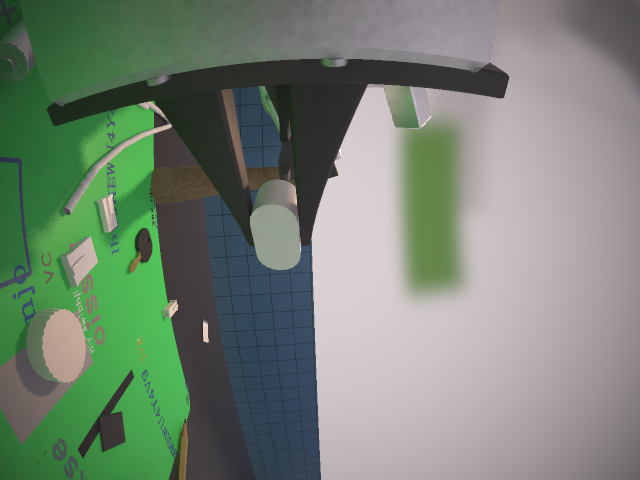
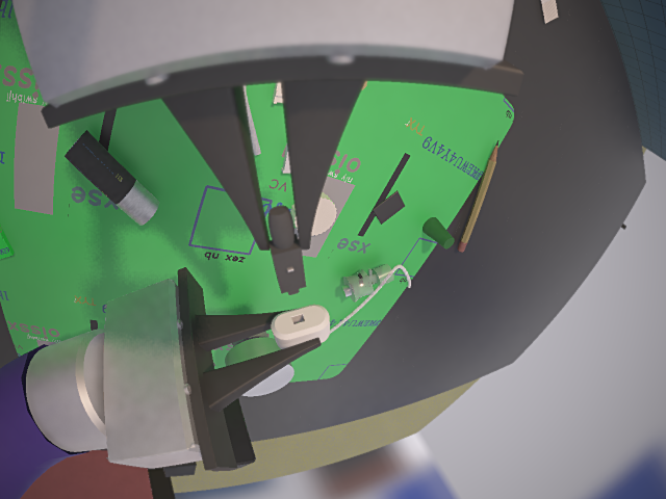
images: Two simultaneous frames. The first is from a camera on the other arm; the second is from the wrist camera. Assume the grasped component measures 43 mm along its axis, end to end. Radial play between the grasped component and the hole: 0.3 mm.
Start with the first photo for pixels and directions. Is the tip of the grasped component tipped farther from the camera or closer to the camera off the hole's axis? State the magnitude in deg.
0°
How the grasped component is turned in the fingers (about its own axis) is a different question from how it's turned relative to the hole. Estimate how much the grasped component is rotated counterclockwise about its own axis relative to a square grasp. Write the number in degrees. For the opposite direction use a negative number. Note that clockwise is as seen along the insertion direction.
18
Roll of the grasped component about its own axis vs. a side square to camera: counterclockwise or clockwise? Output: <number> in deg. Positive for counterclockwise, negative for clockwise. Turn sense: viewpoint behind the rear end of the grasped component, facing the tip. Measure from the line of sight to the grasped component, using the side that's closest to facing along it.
-14
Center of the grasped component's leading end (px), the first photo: (285, 177)
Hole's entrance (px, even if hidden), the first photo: (279, 208)
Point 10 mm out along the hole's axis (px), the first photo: (282, 193)
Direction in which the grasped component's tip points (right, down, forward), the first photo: [0.00, 0.66, -0.75]
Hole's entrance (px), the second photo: (298, 318)
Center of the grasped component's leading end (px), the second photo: (293, 292)
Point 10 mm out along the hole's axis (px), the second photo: (295, 307)
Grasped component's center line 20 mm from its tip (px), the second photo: (287, 260)
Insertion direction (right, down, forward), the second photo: [0.00, 0.65, 0.76]
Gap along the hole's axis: 22.2 mm
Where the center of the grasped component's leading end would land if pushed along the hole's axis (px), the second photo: (298, 318)
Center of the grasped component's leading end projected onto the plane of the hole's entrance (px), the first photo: (279, 209)
